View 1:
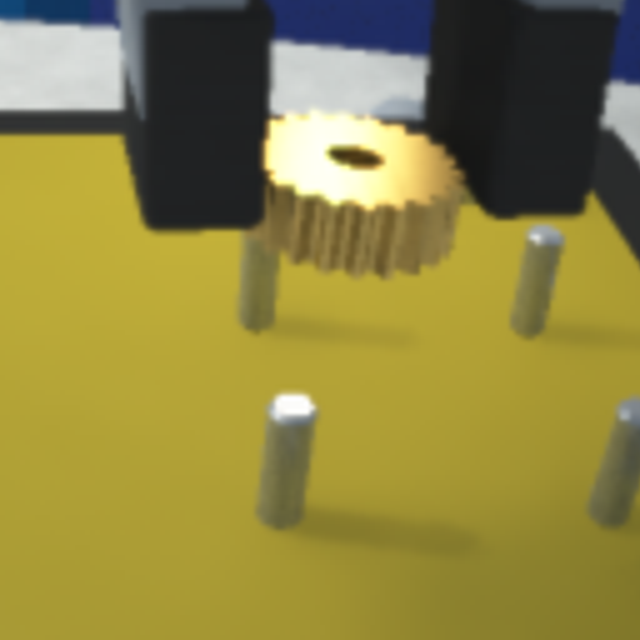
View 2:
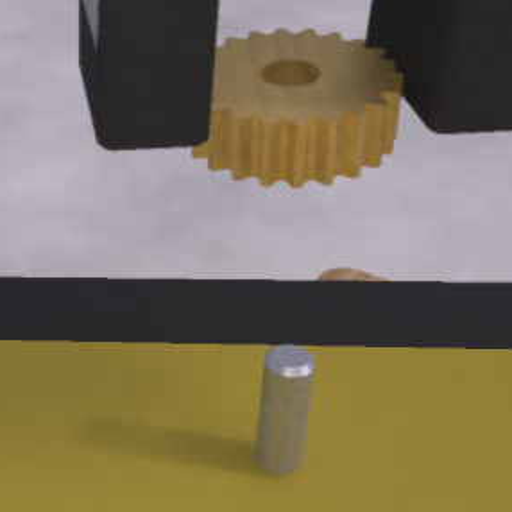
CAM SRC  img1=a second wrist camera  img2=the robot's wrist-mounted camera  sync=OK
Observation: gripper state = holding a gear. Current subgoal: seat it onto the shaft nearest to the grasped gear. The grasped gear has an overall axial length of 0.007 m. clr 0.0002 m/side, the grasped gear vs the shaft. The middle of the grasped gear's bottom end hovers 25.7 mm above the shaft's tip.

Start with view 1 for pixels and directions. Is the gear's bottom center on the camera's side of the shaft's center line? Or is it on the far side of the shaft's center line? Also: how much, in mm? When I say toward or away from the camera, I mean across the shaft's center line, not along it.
Camera's side, 5.0 mm
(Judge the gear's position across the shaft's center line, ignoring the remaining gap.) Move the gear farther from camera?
Yes
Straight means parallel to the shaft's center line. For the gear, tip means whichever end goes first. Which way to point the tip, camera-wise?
Away from the camera.
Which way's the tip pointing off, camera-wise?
Toward the camera.
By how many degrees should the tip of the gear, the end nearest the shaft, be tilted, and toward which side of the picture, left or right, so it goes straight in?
3° to the right
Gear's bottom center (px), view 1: (344, 224)
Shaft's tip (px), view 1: (293, 404)
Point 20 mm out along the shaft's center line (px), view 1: (311, 247)
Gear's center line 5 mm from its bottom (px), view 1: (351, 176)
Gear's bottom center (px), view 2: (286, 132)
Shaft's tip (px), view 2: (290, 355)
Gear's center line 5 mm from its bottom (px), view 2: (289, 90)
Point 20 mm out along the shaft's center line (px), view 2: (309, 207)
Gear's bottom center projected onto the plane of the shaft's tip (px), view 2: (266, 325)
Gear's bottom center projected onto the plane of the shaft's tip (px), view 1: (316, 436)
